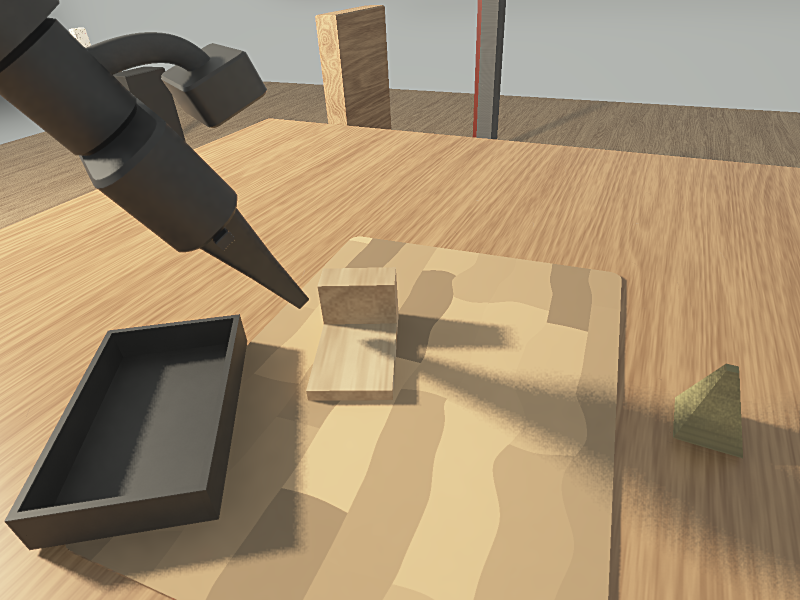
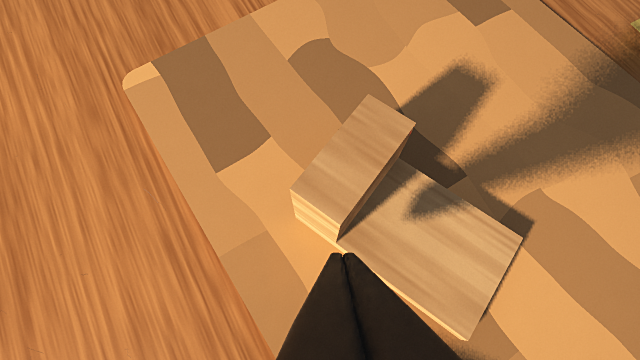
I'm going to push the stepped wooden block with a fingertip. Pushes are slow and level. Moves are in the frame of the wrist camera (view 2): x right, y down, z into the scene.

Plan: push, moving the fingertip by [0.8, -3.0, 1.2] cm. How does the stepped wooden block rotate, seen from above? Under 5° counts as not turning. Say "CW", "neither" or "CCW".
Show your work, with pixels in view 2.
The push goes from [342, 264] to [358, 187].
In view 2, it goes mostly up.
The center of mass is at [379, 199]. Projected to the push's height, it's at [387, 185].
The push's line passes left of the center of mass.
Pushing up, left of the center of mass, turns it clockwise.
Answer: CW

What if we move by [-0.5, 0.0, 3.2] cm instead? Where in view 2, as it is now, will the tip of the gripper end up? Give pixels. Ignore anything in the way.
[328, 248]

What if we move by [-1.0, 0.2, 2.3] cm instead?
[316, 255]

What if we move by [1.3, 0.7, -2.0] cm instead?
[385, 298]

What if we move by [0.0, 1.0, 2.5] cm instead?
[338, 271]

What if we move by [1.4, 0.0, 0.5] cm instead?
[375, 260]
